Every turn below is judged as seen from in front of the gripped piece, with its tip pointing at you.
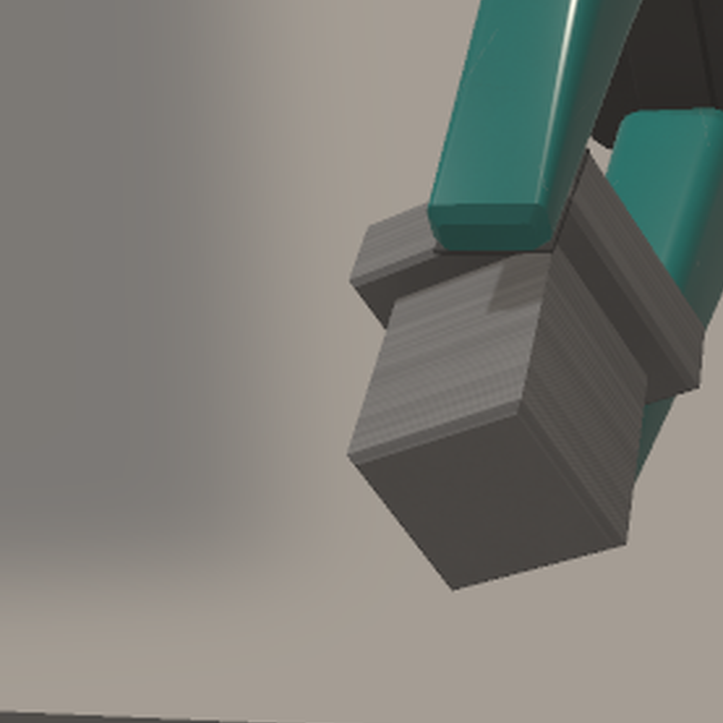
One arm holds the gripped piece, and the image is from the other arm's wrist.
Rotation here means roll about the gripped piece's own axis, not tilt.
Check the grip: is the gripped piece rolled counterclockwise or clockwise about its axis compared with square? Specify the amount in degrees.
19° counterclockwise
